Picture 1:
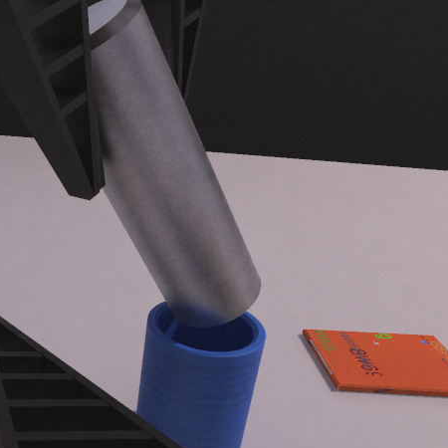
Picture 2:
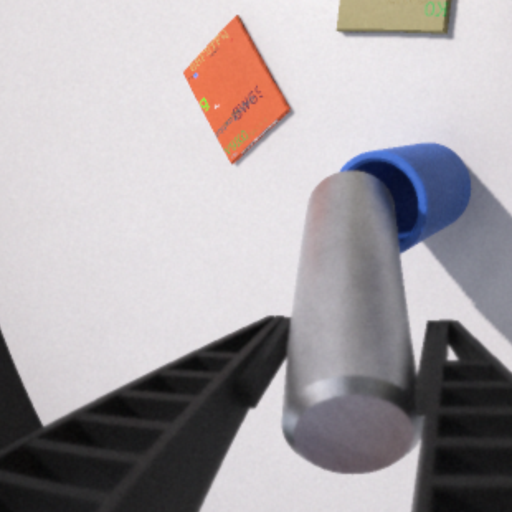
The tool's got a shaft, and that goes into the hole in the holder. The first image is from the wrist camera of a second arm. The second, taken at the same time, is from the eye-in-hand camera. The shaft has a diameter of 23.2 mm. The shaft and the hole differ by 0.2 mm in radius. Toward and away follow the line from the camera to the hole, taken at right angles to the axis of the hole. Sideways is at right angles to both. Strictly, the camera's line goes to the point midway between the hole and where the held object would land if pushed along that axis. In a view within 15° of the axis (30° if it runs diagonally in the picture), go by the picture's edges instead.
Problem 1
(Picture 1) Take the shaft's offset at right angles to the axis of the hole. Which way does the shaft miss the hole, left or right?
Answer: right

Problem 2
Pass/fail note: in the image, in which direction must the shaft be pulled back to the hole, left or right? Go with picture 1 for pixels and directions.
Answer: Left

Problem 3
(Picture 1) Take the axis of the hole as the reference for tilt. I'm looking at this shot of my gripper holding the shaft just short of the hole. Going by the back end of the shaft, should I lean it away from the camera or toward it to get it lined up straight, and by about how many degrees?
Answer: Away from the camera, 20°

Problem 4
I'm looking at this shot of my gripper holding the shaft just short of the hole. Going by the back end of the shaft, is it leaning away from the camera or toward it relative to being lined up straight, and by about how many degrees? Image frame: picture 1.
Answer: Toward the camera, 20°

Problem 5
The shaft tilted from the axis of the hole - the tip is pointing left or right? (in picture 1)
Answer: right

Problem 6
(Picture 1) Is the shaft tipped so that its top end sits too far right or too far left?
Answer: left

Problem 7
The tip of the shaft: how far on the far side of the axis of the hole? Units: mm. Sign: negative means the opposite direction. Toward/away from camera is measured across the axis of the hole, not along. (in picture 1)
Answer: 5

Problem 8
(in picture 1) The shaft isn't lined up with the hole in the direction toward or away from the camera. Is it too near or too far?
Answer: Too far

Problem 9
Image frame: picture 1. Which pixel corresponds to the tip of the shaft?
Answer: (216,298)

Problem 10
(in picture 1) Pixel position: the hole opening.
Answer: (205,323)

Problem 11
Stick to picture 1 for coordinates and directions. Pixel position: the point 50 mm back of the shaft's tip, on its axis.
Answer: (138,141)

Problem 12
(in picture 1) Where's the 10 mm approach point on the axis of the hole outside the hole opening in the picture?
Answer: (211,289)

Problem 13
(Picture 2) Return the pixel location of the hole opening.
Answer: (376,205)

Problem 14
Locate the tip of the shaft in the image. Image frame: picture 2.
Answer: (350,208)

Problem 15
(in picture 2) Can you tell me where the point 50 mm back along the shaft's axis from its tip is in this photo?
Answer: (349,327)

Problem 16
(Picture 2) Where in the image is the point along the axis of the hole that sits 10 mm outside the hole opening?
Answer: (359,211)

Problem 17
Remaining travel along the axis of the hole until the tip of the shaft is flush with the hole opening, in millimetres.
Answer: 5 mm

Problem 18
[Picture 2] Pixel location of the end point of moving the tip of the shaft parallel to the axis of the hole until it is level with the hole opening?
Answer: (359,204)

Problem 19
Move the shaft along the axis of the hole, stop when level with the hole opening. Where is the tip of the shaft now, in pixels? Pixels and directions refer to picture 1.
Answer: (213,315)

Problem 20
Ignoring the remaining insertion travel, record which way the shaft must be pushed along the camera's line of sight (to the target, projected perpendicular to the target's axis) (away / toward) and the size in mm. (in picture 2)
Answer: Toward, 5 mm
